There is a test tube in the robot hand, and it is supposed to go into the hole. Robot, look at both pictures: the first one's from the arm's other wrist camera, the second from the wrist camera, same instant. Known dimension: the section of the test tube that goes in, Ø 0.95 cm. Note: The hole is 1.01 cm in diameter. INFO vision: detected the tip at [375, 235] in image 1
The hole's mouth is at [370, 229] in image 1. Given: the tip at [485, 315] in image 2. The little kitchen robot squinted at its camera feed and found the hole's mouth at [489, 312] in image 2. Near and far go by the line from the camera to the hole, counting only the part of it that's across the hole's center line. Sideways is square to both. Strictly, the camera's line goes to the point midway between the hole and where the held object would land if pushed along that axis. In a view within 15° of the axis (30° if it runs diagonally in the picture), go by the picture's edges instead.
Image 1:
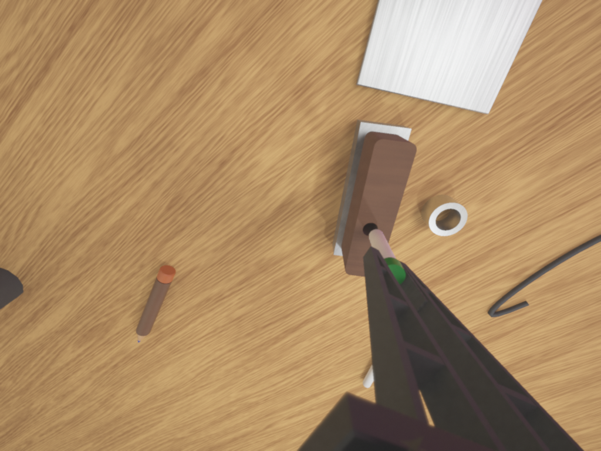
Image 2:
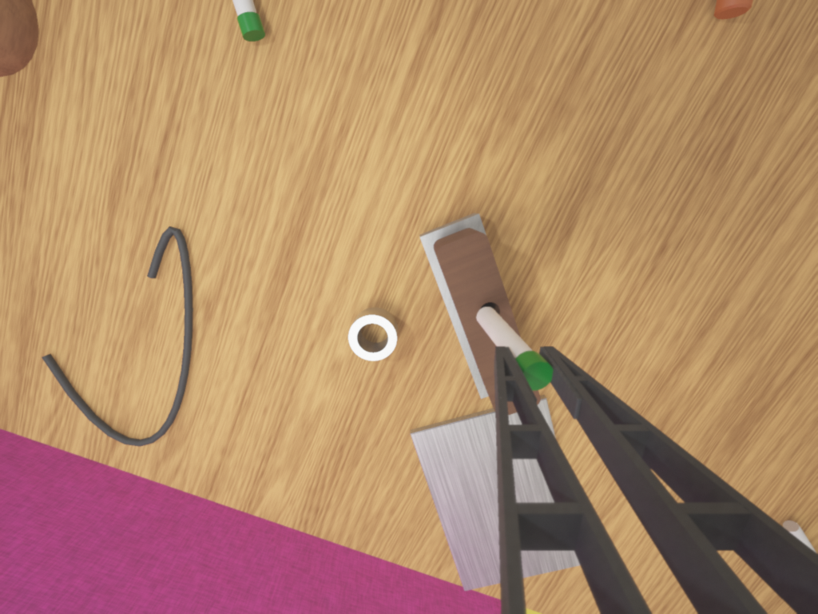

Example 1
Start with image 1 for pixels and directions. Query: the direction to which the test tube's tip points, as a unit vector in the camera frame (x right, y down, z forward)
[0.12, -0.30, 0.95]
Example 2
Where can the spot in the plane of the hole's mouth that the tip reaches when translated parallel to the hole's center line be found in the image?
[374, 231]
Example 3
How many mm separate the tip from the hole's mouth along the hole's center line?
6 mm
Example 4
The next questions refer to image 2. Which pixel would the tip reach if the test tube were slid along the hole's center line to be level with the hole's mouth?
[483, 311]
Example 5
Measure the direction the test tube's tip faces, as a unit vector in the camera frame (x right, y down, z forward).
[-0.13, -0.36, 0.92]
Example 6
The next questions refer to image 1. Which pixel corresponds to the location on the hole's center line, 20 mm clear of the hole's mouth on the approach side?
[376, 244]
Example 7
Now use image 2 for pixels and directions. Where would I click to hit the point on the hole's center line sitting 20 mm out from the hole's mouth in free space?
[498, 324]
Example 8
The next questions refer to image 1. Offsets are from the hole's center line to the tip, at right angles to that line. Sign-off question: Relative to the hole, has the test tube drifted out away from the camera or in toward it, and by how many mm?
Out away from the camera, 3 mm
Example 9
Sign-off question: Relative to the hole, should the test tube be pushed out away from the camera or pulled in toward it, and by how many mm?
In toward the camera, 3 mm
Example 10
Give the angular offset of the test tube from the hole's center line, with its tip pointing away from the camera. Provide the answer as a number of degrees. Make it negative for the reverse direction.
10
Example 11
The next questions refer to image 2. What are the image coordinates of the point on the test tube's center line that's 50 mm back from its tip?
[531, 368]
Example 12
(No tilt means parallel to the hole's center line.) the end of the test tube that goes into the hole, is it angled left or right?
left
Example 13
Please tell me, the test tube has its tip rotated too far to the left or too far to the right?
Too far to the left.
